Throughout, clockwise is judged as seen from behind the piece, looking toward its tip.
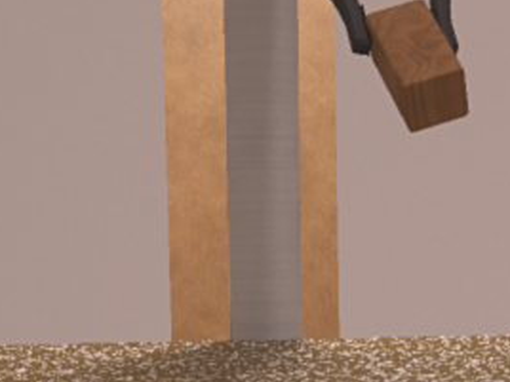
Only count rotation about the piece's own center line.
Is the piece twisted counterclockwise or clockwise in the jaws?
Clockwise
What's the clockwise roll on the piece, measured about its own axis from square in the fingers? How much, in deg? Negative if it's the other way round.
19
